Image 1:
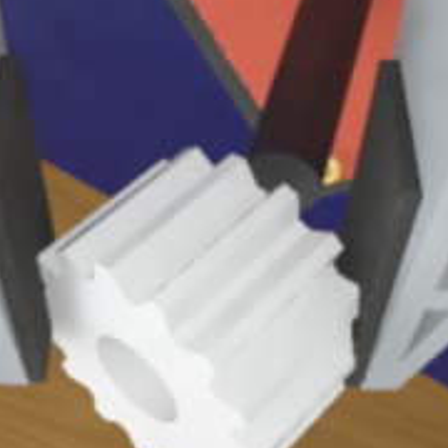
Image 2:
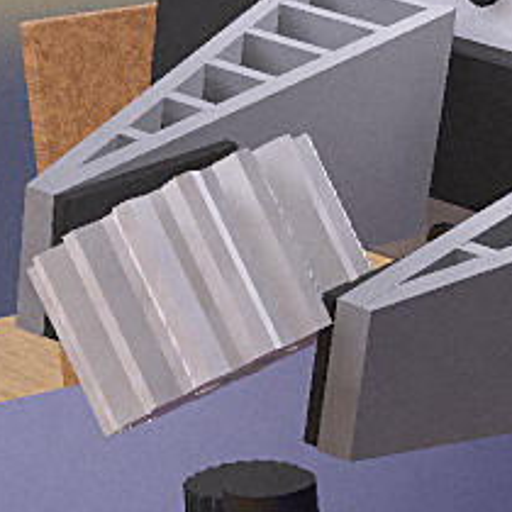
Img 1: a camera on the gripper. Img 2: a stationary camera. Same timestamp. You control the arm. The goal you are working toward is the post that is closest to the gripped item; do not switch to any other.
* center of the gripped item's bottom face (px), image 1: (253, 273)
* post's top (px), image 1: (280, 183)
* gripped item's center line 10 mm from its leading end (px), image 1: (193, 328)
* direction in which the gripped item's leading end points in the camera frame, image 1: [0.66, -0.61, 0.44]
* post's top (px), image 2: (269, 481)
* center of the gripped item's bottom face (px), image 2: (247, 370)
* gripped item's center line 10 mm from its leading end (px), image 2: (204, 280)
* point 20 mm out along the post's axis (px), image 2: (250, 292)
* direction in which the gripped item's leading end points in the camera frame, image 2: [0.43, 0.90, -0.05]
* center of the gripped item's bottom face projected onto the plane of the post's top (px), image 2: (259, 486)
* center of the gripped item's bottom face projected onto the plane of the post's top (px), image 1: (277, 193)
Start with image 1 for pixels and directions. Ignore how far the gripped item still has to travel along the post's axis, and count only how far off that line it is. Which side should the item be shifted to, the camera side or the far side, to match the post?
The camera side, 1.6 mm.
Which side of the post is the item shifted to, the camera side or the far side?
The far side, 1.6 mm.
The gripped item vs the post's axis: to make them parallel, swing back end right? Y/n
yes
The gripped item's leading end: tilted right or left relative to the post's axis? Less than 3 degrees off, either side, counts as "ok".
right
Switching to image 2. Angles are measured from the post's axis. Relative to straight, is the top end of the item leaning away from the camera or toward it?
It leans 17 degrees away from the camera.
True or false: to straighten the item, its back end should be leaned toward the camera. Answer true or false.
true
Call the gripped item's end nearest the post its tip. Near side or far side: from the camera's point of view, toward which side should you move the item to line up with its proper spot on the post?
Far side
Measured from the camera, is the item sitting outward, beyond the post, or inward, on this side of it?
Inward
